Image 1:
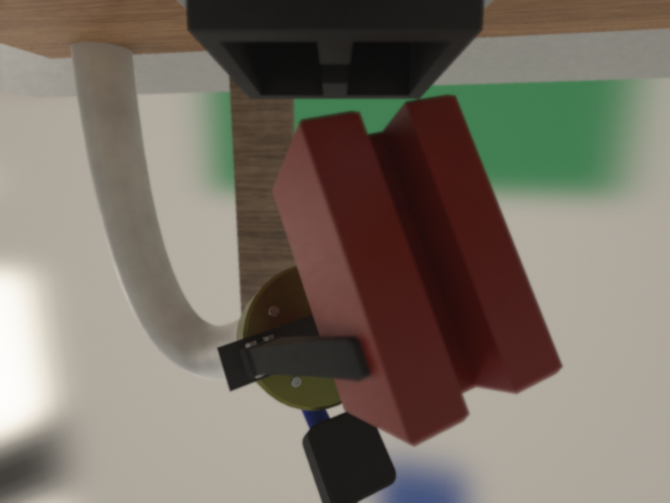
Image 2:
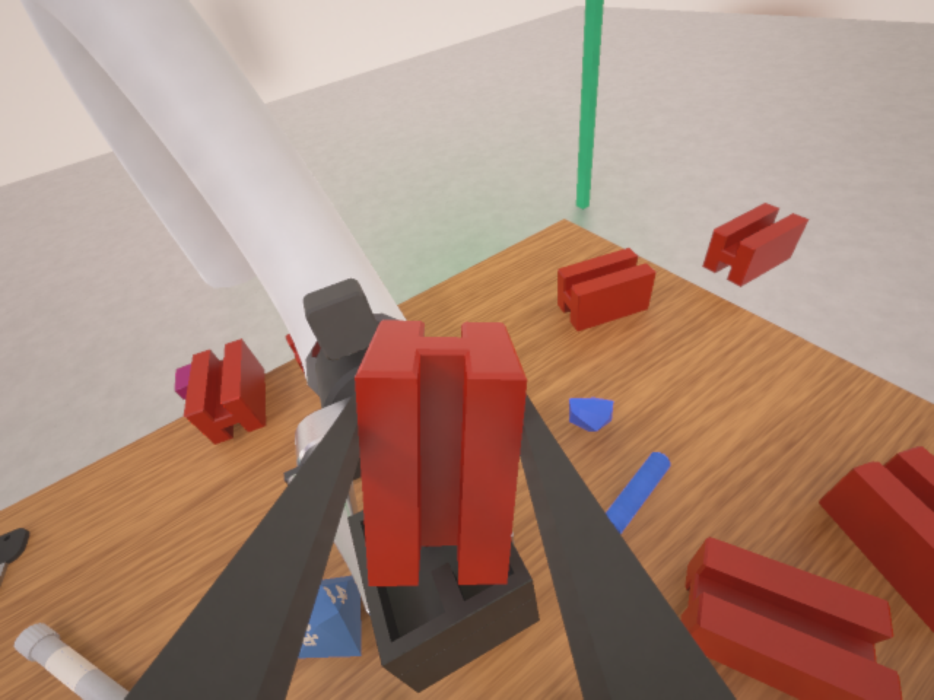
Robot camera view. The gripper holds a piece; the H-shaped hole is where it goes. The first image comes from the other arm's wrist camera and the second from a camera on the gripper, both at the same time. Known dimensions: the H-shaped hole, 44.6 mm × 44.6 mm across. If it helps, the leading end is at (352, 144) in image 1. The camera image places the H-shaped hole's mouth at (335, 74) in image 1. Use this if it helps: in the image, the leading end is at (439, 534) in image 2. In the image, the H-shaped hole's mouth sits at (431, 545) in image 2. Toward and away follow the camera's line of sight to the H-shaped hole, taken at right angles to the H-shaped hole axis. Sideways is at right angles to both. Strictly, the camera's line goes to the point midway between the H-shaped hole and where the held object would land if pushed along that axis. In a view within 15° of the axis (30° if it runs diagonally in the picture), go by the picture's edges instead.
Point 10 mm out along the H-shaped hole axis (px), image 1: (335, 116)
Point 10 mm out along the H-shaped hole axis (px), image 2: (425, 533)
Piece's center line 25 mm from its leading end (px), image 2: (440, 472)
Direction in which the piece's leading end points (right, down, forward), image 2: [-0.04, 0.93, 0.37]
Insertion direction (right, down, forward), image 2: [0.16, 0.73, 0.67]
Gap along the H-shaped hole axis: 16.1 mm
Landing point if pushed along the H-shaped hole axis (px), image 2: (448, 553)
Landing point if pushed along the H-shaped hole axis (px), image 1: (352, 80)
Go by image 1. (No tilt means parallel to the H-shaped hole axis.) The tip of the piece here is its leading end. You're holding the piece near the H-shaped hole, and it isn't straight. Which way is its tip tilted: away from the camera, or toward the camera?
away
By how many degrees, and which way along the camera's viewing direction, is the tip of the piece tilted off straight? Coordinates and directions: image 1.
15° away from the camera
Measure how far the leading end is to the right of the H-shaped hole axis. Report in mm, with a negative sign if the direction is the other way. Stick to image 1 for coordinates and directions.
4.5
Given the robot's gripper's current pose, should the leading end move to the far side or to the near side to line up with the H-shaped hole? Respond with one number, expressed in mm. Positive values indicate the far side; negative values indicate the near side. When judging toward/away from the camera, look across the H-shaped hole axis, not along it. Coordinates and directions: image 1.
-5.8
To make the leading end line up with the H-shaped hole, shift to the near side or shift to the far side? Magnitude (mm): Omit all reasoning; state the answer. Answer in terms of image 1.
5.8 mm to the near side
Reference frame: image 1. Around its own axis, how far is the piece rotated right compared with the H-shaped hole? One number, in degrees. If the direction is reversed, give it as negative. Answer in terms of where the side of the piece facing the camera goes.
20
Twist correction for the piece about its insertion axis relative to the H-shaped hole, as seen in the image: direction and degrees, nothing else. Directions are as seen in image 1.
counterclockwise 20°
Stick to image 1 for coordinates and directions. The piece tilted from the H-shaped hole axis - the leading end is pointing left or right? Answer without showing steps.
Left
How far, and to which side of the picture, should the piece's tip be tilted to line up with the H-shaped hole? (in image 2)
20° to the right
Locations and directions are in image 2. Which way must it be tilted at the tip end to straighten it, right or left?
right
